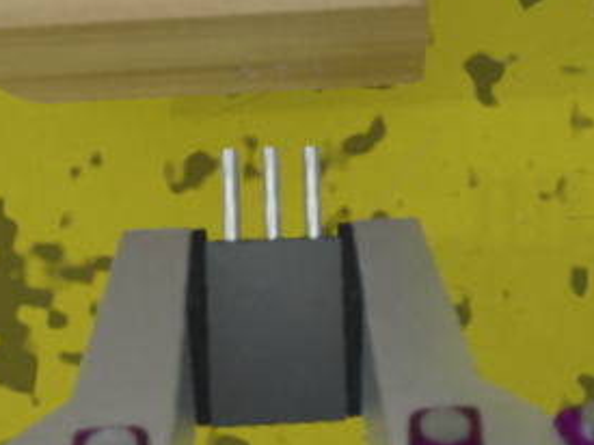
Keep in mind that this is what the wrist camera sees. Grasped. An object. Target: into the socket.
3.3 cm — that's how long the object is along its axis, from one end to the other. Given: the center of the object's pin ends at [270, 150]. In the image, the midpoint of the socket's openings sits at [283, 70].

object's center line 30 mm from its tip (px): [278, 390]
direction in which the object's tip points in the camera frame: [-0.04, -1.00, 0.07]
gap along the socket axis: 12 mm
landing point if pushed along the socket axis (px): [266, 55]
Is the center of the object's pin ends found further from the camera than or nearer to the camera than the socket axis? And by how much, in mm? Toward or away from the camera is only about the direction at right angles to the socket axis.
nearer, 10 mm
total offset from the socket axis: 11 mm
